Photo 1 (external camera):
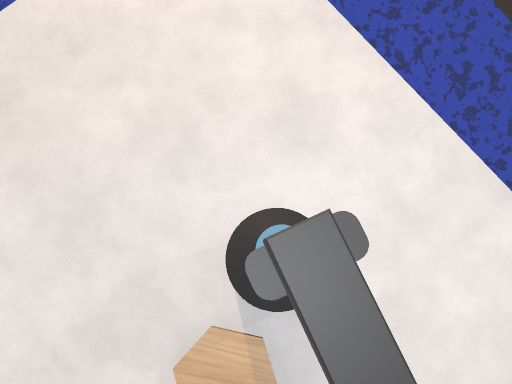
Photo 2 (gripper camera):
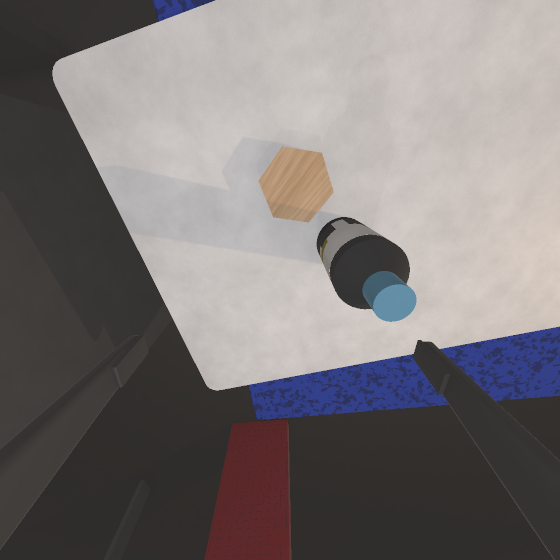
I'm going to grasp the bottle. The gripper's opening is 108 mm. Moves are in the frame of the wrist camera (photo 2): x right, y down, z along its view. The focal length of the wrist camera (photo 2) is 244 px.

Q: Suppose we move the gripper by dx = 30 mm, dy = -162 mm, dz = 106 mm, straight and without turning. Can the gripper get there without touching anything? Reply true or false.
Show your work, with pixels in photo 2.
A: Path of the gripper's tip: (280, 345) to (315, 118)
Height above the table: 220 mm to 59 mm
Nothing is in the way.
Answer: true
